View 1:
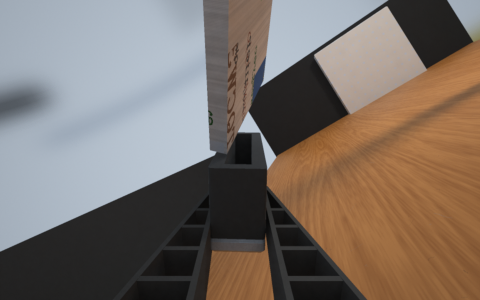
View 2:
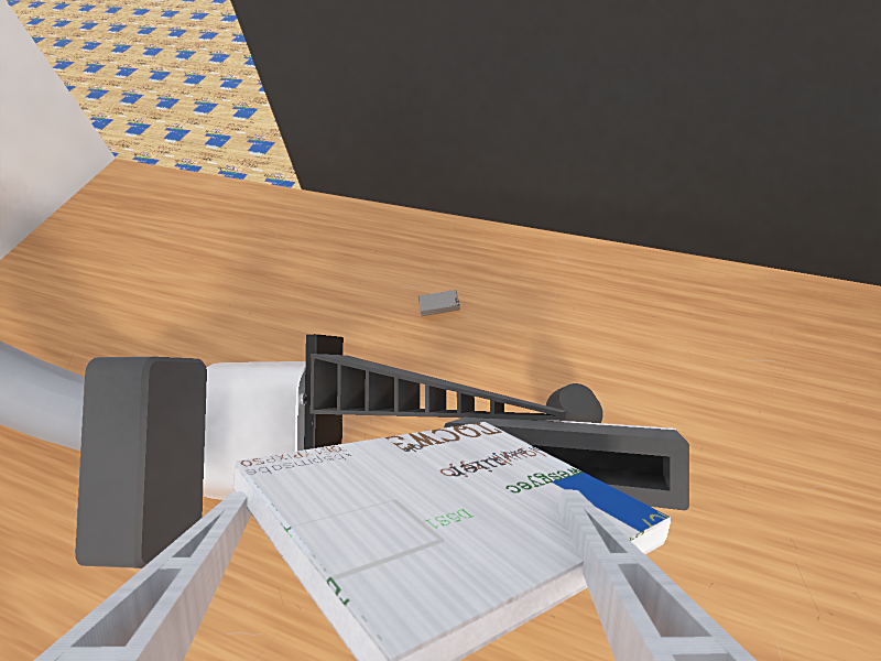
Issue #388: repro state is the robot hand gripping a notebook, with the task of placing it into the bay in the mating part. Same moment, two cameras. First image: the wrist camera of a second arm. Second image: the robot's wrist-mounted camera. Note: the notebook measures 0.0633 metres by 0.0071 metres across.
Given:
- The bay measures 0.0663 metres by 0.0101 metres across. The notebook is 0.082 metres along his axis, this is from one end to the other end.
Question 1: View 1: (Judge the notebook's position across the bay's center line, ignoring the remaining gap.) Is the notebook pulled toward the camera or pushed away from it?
pushed

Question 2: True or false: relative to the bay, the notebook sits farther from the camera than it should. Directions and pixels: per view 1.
True

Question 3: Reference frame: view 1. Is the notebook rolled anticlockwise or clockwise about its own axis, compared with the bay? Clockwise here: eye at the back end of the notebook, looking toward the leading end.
clockwise

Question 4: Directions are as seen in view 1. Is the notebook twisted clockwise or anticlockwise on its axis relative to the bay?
clockwise

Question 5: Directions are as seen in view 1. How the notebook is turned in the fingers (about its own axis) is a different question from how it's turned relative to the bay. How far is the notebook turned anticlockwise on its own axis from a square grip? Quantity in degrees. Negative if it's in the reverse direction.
-13

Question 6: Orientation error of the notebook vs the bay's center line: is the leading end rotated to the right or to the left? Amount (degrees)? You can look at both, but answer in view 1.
2° left

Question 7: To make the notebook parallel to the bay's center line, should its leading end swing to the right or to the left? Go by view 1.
right

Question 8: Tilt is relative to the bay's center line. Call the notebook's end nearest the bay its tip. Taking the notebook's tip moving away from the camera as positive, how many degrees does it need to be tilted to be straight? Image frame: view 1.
-30°
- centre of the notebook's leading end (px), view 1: (241, 110)
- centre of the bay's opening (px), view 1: (241, 145)
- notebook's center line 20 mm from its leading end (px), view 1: (243, 71)
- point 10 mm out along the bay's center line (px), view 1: (241, 124)
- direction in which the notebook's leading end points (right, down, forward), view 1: [-0.04, 0.73, 0.68]
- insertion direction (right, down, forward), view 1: [0.00, 0.97, 0.23]
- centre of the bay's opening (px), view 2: (556, 462)
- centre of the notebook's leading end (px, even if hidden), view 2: (561, 472)
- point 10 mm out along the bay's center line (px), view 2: (552, 468)
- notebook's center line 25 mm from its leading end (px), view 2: (502, 490)
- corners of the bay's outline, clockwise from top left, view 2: (458, 438), (669, 456), (669, 490), (457, 468)
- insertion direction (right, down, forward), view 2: [0.33, 0.07, 0.94]
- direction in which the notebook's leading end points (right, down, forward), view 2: [0.76, 0.01, 0.65]
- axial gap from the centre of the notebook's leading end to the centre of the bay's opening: 16.4 mm
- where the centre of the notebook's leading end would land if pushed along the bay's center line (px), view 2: (567, 462)
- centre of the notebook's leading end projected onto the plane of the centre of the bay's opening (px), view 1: (241, 143)

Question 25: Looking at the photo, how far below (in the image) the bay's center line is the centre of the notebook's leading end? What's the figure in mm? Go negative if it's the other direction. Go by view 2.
-0.2

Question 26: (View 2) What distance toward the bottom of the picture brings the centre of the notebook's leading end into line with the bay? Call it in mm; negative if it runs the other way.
0.2

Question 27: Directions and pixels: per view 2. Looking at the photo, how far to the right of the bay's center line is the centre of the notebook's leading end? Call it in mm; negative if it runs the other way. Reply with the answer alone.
3.3

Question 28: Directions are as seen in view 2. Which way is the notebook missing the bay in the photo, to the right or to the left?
It's missing it to the right.
